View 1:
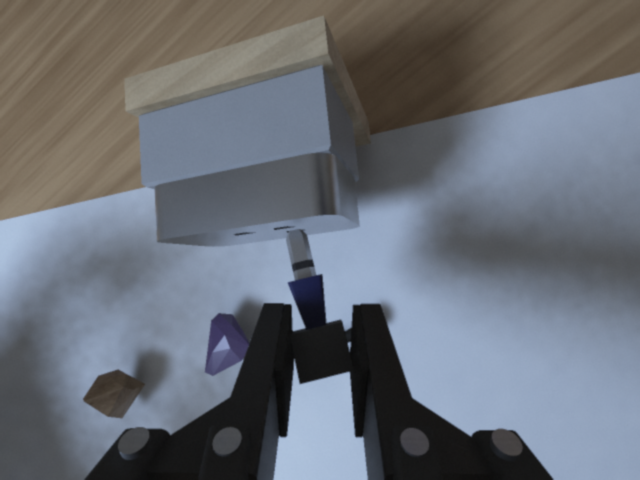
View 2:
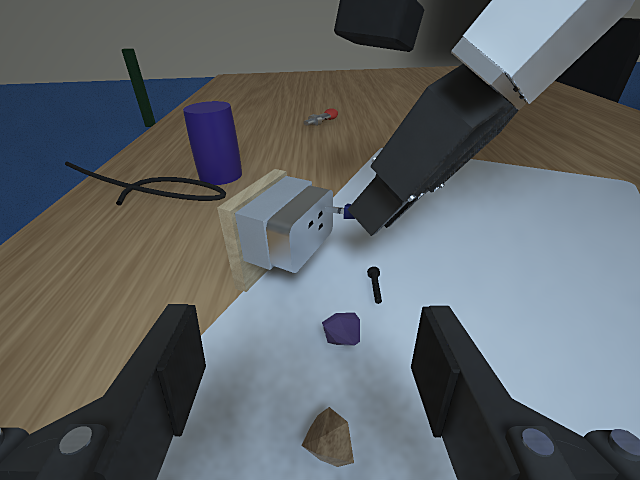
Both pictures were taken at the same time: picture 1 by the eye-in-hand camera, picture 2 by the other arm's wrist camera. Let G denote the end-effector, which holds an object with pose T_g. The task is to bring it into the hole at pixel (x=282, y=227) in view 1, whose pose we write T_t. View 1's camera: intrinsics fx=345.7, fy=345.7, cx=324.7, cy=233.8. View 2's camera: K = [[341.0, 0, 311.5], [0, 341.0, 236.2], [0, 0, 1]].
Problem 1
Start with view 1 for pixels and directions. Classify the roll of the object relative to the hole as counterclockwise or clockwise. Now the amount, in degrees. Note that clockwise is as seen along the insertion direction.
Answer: clockwise, 17°
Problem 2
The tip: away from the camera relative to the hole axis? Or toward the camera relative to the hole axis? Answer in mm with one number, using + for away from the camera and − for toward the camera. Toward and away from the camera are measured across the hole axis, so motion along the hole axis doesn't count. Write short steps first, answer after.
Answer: View 1: tip at (294, 230), hole at (282, 227)
View 2: tip at (325, 208), hole at (320, 214)
Let g be the gap along the axis, d the offset away from view 1's camera, and s the offset to the right in view 1
s ≈ 3.4 mm
In view 1 it looks 1.1 mm out along the axis: 0.99 g + 0.14 d = 1.1
In view 2 it looks -4.7 mm across the axis (down is positive): 0.98 d - 0.22 s = -4.7
Solving: g = 1.7 mm, d = -4.0 mm
Answer: -4.0
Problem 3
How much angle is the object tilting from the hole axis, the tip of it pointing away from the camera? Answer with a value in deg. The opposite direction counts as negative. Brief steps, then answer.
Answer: If it were straight, the object would be seen about 82° from end-on
It's seen about 78° from end-on
Its back end leans 82 - 78 = 4° toward the camera, so its tip points away from the camera
Answer: 4
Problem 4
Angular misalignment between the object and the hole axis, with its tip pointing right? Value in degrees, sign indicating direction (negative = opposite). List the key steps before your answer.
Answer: Tip at (294, 230)
30 mm back along its center line: (318, 333)
If it were straight, that would be at (304, 335)
The difference has a component of 13.6 px right
At about 3.58 px/mm, that's 13.6 / 3.58 = 3.8 mm
Its back end leans asin(3.8 / 30) = 7° that way, so its tip points left
Answer: -7
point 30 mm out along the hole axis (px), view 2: (360, 224)
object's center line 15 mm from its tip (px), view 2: (346, 211)
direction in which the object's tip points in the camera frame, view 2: [-0.94, -0.15, 0.32]
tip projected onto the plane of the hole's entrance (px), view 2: (323, 207)
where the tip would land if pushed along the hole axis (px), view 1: (294, 224)
